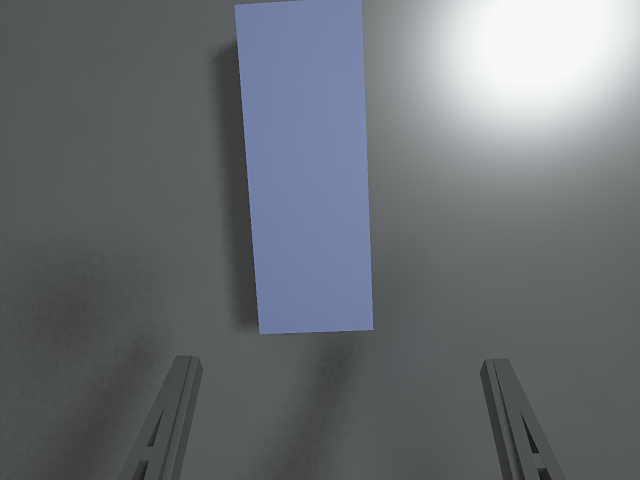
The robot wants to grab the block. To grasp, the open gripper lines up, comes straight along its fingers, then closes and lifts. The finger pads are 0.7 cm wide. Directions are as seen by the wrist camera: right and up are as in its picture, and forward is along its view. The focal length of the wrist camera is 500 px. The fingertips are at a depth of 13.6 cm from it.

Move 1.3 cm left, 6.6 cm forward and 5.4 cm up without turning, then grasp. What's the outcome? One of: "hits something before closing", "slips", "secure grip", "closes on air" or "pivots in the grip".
secure grip

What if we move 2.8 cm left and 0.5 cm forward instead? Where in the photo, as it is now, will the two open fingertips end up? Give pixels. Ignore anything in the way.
(108, 358) and (376, 361)

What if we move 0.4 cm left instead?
(187, 362) and (467, 365)

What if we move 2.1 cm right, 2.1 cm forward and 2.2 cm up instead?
(283, 276) and (527, 277)

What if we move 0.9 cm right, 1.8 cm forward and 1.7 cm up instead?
(242, 292) and (491, 293)

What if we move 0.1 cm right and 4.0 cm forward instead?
(231, 334) and (447, 336)

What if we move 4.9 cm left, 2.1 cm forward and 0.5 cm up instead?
(63, 330) and (302, 332)

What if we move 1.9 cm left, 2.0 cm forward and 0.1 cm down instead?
(156, 351) and (399, 354)
